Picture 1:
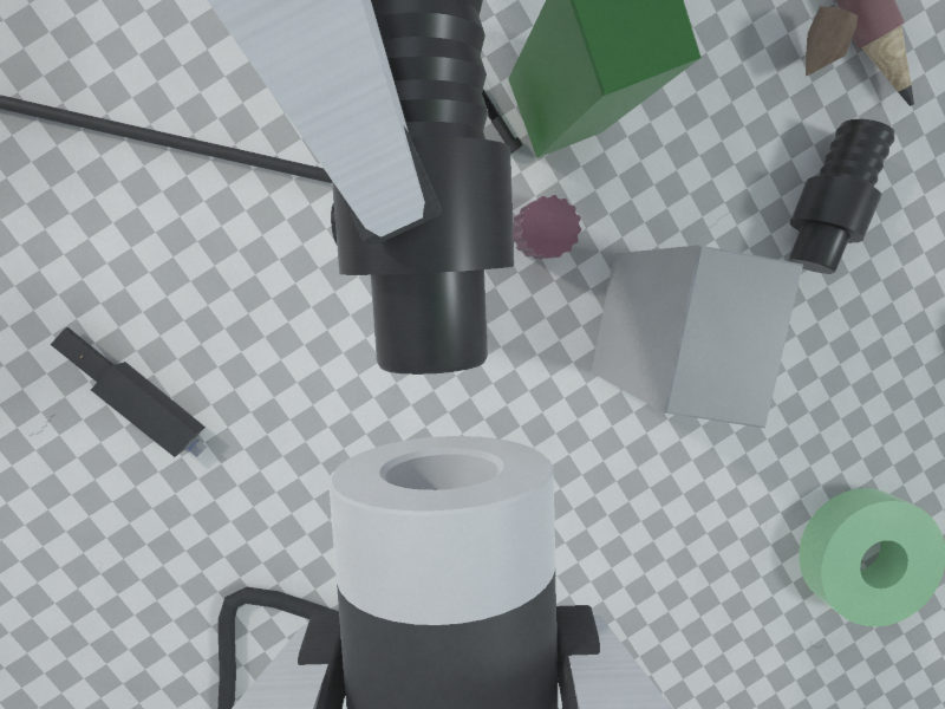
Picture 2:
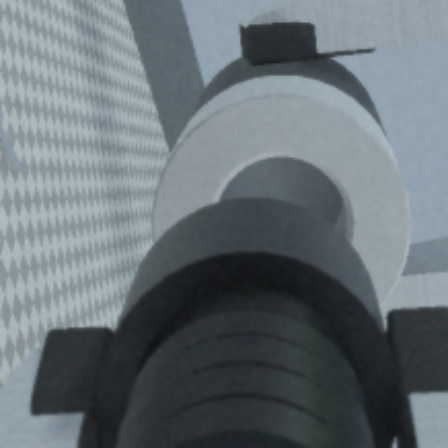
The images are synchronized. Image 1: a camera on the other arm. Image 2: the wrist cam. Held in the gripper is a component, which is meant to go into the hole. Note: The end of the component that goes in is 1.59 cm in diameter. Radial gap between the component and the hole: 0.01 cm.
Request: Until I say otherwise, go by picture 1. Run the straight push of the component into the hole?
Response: No. Move the component 0.6 mm to the right and 2.7 mm nearer to the camera. Then slide it straight in.
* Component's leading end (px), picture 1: [432, 363]
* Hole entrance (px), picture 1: [441, 466]
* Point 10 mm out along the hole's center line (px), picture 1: [438, 398]
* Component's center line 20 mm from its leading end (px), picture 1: [424, 220]
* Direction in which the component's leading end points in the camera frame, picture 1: [0.04, 0.98, 0.17]
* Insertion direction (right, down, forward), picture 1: [0.04, 0.99, 0.15]
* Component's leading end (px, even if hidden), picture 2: [254, 275]
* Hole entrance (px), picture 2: [281, 224]
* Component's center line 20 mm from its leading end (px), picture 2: [250, 355]
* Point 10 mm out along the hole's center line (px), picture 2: [279, 252]
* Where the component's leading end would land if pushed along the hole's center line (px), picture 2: [259, 233]
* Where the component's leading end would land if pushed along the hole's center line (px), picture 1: [437, 461]
